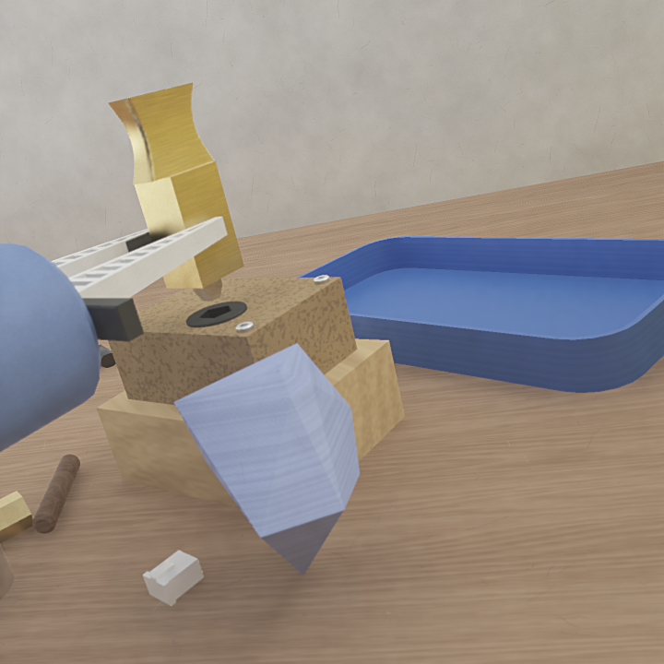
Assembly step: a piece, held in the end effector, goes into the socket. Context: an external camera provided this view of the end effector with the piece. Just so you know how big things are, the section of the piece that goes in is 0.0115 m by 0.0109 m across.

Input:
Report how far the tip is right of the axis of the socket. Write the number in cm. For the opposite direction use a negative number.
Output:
0.00

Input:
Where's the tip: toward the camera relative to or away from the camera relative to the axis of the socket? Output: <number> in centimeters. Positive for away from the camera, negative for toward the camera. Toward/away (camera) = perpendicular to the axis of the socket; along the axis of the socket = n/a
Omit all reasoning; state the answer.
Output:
0.00

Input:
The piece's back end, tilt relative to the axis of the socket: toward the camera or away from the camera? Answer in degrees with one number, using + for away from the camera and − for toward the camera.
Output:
0
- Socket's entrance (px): (216, 312)
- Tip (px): (212, 298)
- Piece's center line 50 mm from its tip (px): (174, 169)
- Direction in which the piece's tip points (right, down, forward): [0.22, 0.91, 0.34]
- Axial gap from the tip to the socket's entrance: 0.57 cm
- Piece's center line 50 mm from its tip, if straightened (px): (174, 169)
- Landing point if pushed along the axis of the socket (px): (216, 312)
